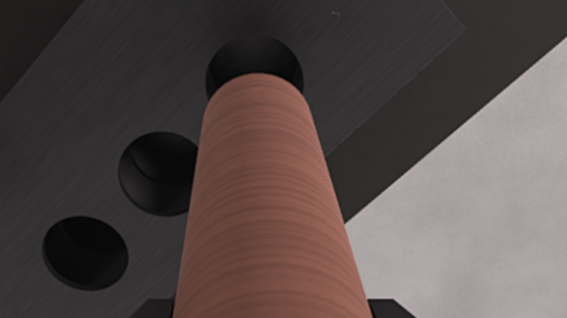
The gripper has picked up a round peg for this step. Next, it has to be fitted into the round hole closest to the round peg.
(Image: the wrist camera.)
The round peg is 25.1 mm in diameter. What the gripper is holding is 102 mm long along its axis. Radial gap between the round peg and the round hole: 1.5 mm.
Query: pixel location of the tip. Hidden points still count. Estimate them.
(257, 128)
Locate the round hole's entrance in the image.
(254, 85)
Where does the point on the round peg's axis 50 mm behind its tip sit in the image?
(264, 229)
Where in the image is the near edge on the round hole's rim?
(251, 34)
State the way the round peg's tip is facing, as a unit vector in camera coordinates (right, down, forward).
[0.00, -0.49, 0.87]
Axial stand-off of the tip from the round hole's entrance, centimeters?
4.15 cm
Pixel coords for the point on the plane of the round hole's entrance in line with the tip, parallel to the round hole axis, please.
(254, 80)
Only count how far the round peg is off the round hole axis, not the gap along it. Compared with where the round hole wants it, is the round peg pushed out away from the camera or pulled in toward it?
Pulled in
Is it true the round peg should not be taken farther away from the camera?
No
